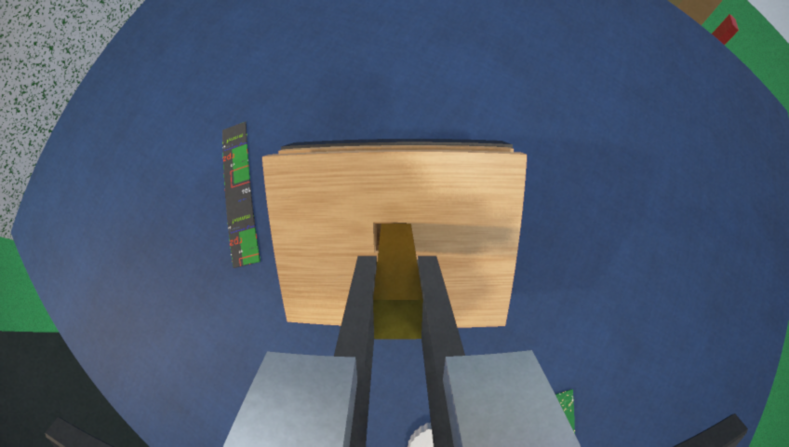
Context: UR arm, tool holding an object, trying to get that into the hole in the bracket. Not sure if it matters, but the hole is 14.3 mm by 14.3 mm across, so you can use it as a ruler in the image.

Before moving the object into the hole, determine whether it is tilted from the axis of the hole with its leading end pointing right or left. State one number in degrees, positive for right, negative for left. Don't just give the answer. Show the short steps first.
Leading end at (396, 237)
50 mm back along its center line: (397, 290)
If it were straight, that would be at (388, 293)
The difference has a component of 7.8 px right
At about 3.01 px/mm, that's 7.8 / 3.01 = 2.6 mm
Its back end leans asin(2.6 / 50) = 3° that way, so its leading end points left
Final answer: -3
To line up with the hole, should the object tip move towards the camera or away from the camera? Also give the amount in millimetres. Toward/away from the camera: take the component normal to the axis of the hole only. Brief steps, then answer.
Leading end at (396, 237), hole at (390, 238)
Gap along the axis ≈ 2.4 mm
Pushed straight in, it lands at (396, 235)
Its miss has a component of 3.1 px towards the camera
Scale that way ≈ 1.94 px/mm
Offset = 3.1 / 1.94 = 1.6 mm
Final answer: 1.6 mm away
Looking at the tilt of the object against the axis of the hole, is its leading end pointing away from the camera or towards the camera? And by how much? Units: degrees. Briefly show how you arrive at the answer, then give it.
If it were straight, the object would be seen about 22° from end-on
It's seen about 21° from end-on
Its back end leans 22 - 21 = 1° towards the camera, so its leading end points away from the camera
Final answer: 1 degree away
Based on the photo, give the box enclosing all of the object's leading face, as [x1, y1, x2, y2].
[381, 223, 411, 251]
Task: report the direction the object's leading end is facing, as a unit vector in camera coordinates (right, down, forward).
[0.00, -0.31, 0.95]
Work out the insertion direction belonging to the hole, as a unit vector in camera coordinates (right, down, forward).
[0.06, -0.33, 0.94]
